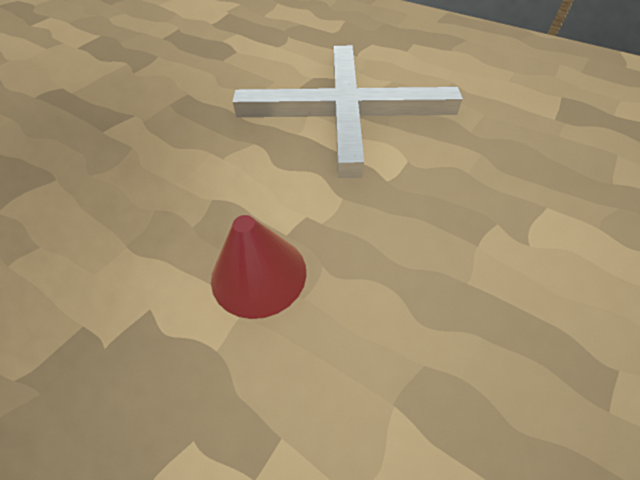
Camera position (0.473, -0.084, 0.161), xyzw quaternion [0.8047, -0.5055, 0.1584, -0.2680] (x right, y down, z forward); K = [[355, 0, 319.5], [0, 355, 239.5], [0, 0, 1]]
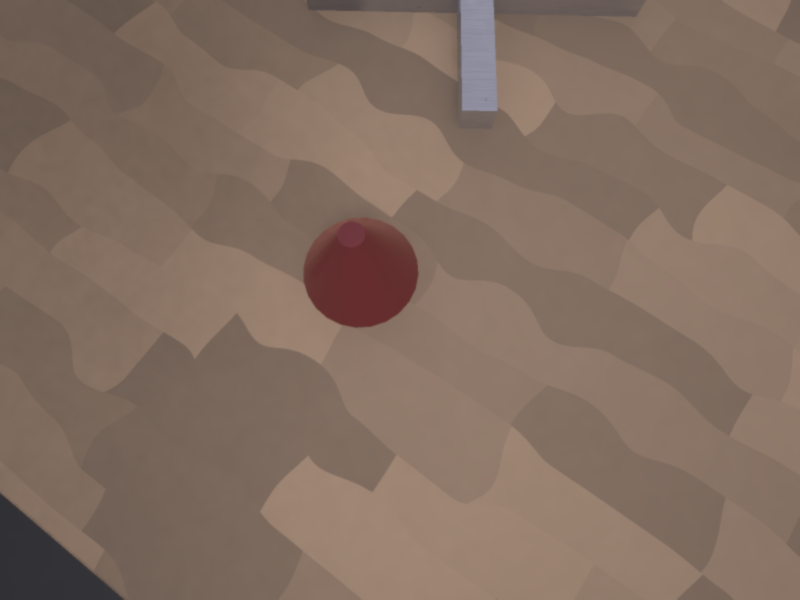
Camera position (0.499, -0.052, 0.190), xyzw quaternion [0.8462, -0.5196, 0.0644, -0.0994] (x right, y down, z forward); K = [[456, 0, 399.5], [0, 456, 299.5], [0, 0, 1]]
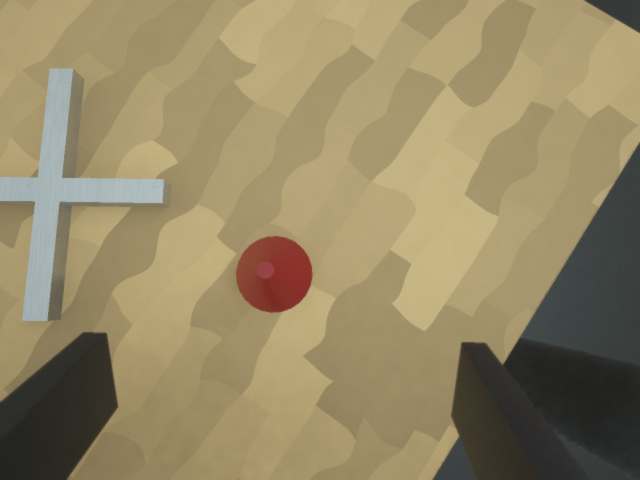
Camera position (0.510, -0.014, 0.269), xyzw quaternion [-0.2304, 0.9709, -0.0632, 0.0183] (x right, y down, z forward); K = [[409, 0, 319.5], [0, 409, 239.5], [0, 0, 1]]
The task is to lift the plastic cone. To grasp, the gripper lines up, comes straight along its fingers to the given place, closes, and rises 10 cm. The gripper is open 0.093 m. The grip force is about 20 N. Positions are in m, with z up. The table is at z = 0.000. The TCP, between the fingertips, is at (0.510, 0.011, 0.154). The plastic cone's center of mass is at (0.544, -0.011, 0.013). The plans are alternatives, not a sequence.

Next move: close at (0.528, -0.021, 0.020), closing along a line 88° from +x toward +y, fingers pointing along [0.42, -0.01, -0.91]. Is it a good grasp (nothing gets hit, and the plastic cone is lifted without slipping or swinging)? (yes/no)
no

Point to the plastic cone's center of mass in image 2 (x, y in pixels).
(358, 261)

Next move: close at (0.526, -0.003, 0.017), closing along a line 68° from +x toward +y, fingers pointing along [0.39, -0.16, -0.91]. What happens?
It slips out as the fingers close.
